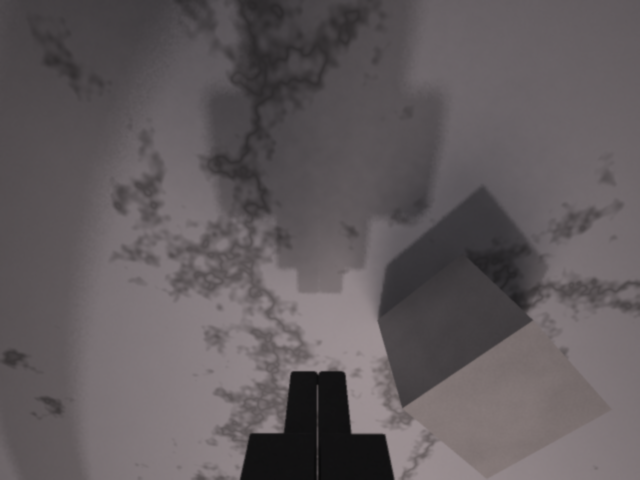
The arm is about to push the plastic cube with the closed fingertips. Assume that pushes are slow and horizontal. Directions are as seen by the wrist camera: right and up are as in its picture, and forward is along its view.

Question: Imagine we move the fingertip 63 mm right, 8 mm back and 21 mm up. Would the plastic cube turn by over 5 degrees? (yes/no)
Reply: yes

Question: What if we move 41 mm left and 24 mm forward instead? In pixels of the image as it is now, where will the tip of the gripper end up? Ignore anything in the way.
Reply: [242, 364]

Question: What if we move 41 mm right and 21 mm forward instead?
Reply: [395, 367]

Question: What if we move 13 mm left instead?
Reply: [290, 384]

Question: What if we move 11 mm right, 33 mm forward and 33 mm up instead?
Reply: [337, 301]

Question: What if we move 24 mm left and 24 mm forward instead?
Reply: [273, 364]

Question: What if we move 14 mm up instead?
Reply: [317, 354]

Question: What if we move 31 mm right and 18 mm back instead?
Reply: [392, 404]

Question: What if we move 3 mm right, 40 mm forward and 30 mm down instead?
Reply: [323, 404]
